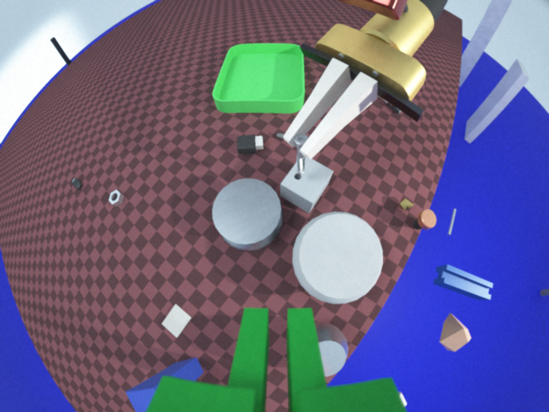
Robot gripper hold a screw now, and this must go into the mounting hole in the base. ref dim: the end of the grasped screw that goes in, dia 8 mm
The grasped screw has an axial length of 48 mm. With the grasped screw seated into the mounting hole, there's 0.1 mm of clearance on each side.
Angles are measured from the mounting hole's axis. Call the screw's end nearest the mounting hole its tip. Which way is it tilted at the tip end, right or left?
right
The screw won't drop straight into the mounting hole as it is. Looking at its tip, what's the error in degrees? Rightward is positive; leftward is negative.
+3°
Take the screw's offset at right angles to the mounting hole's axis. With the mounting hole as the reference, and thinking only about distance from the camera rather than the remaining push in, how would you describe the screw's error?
Closer to the camera than the target
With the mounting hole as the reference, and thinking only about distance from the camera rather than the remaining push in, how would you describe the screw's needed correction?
Further from the camera
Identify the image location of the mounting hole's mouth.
(297, 176)
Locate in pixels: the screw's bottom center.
(300, 170)
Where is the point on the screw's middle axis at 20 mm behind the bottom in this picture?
(300, 158)
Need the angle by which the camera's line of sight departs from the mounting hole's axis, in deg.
28
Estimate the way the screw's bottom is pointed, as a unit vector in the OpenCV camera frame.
[0.07, 0.40, 0.91]
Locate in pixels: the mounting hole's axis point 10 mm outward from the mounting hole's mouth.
(298, 171)
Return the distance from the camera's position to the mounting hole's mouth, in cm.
24.4 cm
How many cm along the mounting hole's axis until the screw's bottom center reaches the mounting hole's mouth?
1.9 cm
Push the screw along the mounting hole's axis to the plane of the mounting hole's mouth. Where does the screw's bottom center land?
(298, 179)
